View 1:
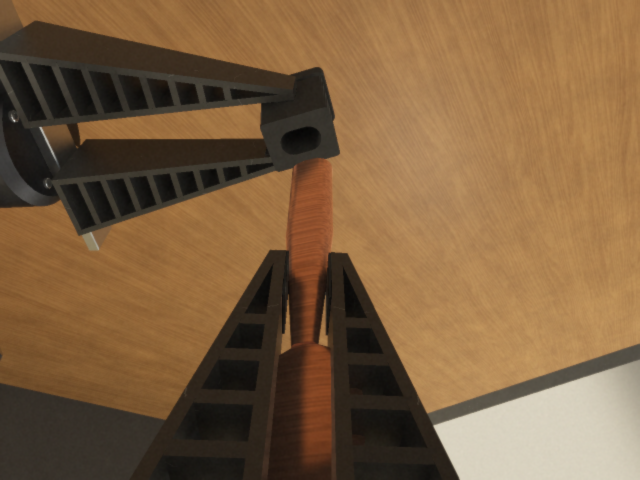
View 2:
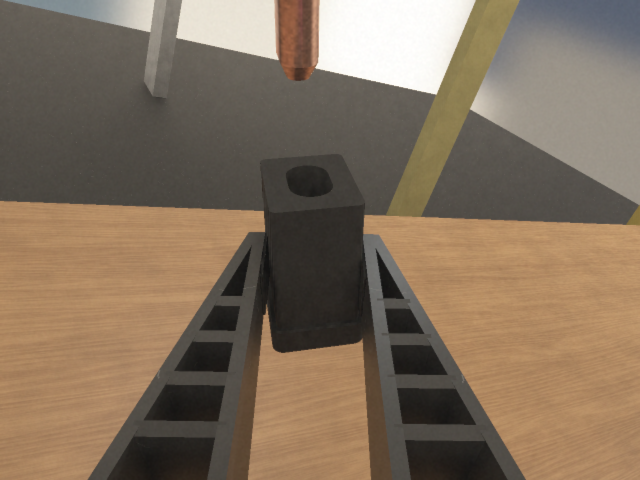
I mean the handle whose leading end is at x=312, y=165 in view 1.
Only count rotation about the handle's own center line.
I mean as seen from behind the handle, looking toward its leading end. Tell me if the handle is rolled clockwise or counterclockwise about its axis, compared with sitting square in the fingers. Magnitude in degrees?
Counterclockwise, 18°
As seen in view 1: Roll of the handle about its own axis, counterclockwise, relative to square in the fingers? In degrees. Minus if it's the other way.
18
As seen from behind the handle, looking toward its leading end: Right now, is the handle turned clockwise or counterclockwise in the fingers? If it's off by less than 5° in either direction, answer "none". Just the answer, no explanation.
Counterclockwise
